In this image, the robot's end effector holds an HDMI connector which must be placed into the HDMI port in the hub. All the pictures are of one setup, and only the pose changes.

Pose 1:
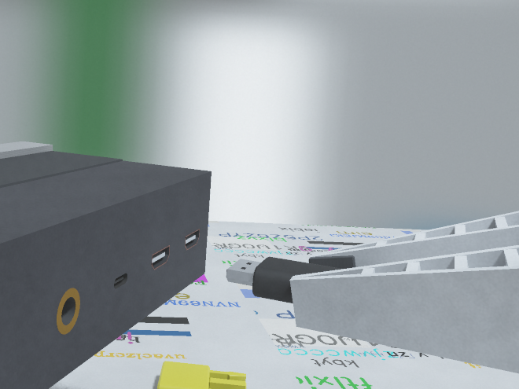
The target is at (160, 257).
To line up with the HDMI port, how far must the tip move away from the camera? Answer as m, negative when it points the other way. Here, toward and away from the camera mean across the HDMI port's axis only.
0.0000

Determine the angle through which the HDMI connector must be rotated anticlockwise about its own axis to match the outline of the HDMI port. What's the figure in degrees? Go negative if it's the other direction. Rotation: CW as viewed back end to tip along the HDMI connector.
0

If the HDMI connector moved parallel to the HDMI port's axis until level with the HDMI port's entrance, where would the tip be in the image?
(160, 257)

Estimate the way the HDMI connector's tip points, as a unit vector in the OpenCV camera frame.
[-0.91, -0.08, 0.40]

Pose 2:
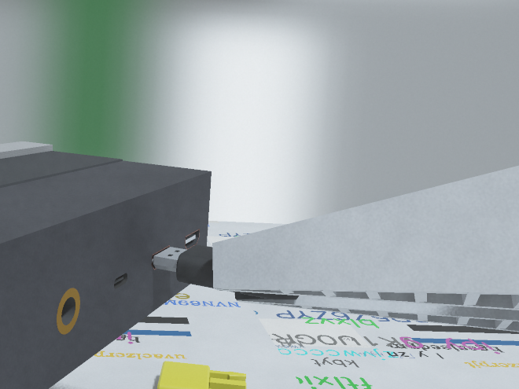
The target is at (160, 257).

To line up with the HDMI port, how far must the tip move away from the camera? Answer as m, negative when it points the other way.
-0.0001

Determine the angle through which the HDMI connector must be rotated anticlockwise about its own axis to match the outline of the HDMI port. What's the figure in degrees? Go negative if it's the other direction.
0

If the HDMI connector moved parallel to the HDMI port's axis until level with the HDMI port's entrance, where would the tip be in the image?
(160, 257)

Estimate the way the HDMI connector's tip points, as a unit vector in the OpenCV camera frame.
[-0.91, -0.08, 0.40]

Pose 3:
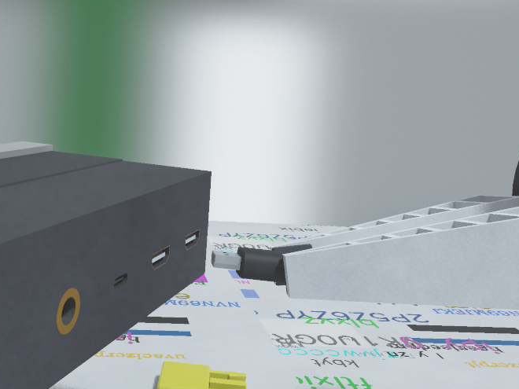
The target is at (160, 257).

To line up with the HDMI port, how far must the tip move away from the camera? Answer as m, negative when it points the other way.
-0.0139

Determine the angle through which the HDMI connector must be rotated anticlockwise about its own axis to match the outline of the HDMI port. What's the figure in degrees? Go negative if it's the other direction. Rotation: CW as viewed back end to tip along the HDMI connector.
+10

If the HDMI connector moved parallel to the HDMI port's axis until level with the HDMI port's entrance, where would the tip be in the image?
(176, 252)

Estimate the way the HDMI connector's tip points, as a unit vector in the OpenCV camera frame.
[-0.99, -0.11, 0.03]

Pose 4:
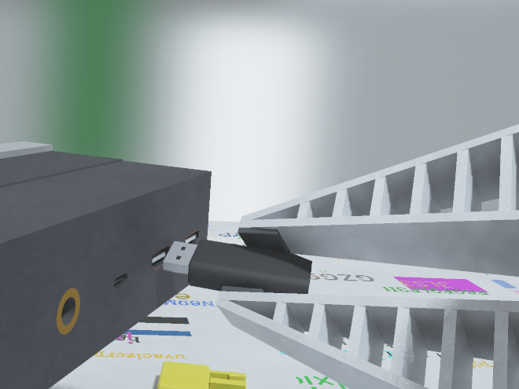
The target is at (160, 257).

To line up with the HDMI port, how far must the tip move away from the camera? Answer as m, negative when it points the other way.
-0.0024

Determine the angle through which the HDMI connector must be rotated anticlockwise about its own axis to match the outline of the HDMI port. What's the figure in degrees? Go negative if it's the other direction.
-15

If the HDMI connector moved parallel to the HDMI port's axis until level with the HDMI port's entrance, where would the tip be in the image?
(163, 256)

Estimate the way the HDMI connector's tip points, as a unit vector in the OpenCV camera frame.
[-0.96, -0.11, 0.26]

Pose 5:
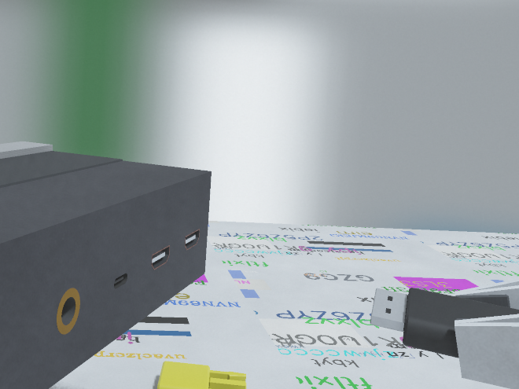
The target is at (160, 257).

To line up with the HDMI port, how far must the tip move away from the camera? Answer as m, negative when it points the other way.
+0.0026

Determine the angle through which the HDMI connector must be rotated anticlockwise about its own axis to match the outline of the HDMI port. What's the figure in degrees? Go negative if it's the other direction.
-17

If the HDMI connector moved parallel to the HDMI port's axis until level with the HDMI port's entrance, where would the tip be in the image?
(156, 268)

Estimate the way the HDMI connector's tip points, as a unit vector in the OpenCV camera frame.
[-0.93, -0.13, 0.35]

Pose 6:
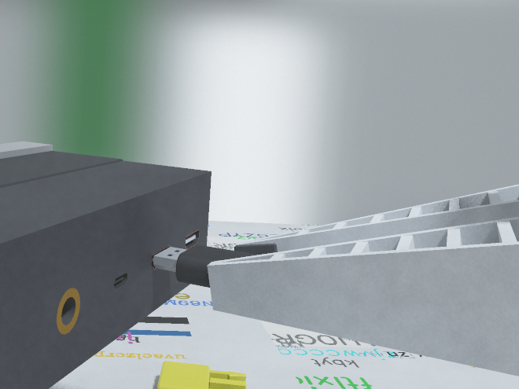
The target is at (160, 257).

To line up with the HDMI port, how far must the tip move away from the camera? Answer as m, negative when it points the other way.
+0.0001

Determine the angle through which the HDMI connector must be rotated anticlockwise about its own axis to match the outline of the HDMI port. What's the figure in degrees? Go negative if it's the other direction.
0

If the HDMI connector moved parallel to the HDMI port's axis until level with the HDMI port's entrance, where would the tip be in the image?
(160, 257)

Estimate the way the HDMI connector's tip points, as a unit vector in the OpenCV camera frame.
[-0.91, -0.08, 0.40]

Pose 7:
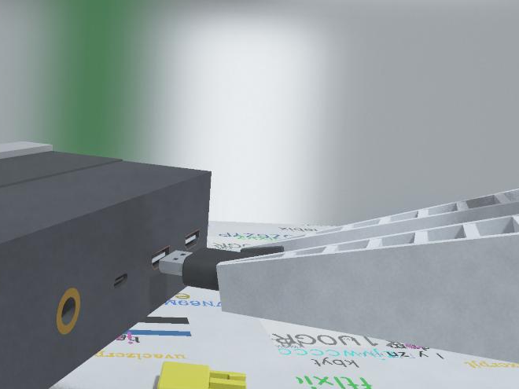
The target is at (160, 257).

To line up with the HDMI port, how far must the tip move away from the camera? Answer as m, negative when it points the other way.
+0.0028

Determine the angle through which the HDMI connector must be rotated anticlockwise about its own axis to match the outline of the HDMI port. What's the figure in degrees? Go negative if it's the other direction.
-1

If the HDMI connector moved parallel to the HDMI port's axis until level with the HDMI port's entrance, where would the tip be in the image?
(157, 260)

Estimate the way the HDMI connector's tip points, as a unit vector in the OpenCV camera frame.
[-0.91, -0.05, 0.41]

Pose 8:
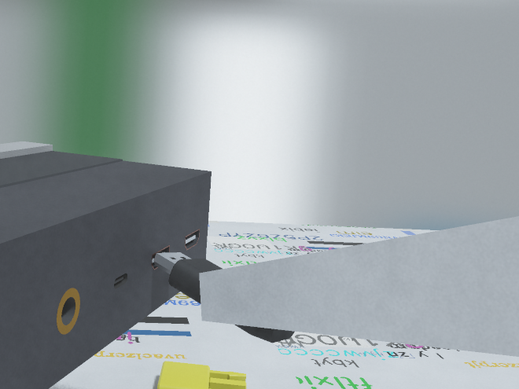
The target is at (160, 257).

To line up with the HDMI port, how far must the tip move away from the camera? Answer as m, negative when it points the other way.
-0.0001

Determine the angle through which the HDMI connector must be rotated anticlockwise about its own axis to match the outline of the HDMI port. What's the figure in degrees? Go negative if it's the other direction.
+8

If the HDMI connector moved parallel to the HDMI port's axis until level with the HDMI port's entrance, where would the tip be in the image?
(160, 257)

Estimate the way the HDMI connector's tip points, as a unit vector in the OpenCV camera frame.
[-0.74, -0.32, 0.59]
